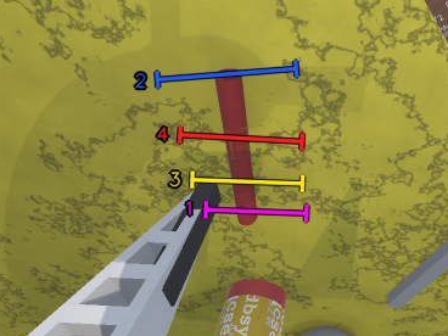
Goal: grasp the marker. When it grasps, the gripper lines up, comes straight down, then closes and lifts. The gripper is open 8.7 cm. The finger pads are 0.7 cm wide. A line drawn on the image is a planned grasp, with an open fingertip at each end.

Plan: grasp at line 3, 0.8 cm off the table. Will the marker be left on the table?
No.
